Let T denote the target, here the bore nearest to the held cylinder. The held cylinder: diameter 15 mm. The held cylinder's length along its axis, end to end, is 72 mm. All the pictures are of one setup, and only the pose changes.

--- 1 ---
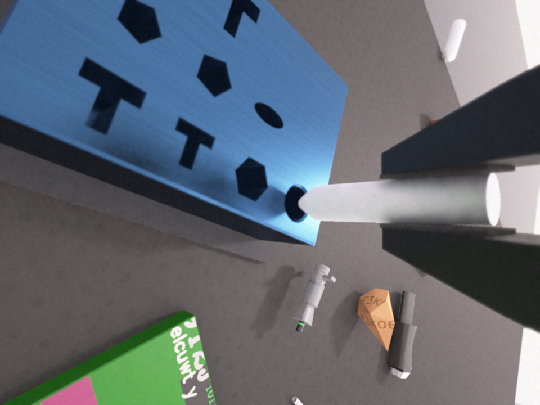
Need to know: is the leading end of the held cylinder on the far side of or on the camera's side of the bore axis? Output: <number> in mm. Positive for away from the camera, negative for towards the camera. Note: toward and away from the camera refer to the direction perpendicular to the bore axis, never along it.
0.0

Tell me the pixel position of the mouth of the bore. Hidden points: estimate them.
(297, 203)

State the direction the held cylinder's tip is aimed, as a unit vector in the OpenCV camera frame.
[-0.69, 0.02, 0.72]

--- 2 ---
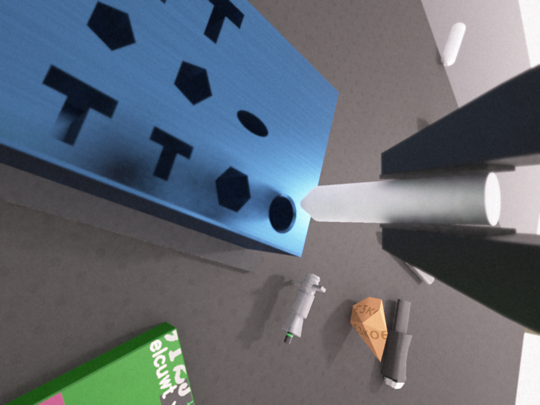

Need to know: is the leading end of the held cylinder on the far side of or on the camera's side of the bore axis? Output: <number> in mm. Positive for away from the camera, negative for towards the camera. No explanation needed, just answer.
8.8

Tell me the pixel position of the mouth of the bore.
(283, 213)

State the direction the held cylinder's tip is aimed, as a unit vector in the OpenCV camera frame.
[-0.67, 0.02, 0.74]

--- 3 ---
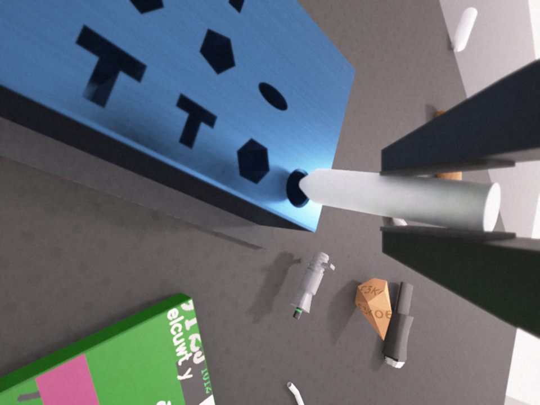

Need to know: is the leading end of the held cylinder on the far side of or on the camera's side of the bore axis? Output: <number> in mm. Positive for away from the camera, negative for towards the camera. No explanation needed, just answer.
1.6

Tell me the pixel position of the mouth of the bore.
(299, 188)

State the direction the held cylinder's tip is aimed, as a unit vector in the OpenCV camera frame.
[-0.68, -0.14, 0.72]

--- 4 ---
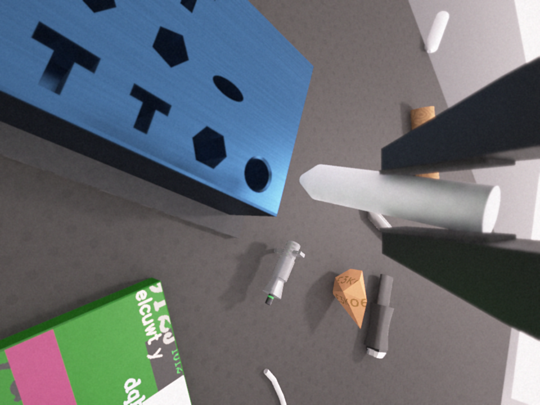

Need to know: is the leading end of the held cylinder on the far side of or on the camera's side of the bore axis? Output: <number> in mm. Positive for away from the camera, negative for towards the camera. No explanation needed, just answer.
7.4

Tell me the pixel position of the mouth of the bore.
(258, 174)

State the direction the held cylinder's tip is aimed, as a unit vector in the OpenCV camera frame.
[-0.68, -0.18, 0.71]

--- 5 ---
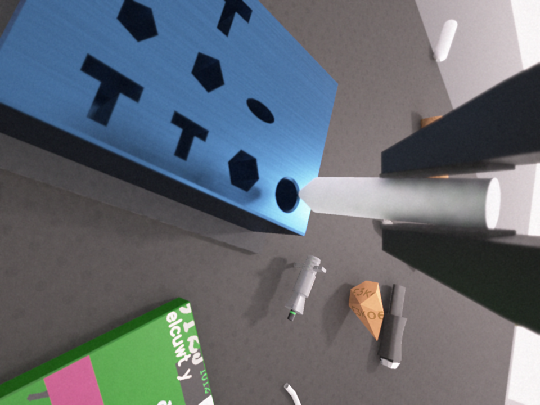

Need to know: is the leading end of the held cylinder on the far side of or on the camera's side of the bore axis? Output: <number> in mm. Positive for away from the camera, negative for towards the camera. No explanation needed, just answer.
-2.3

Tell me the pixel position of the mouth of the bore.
(288, 194)

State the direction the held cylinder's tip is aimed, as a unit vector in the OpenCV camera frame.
[-0.69, -0.06, 0.72]

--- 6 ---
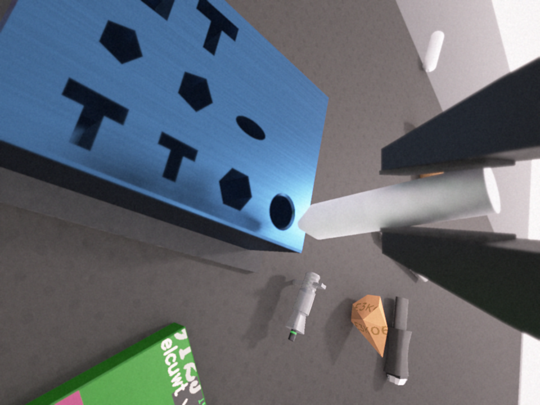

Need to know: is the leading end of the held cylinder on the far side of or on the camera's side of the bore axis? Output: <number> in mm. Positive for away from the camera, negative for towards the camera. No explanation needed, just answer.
0.2

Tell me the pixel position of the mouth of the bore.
(282, 211)

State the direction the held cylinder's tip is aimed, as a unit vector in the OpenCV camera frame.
[-0.71, 0.20, 0.68]
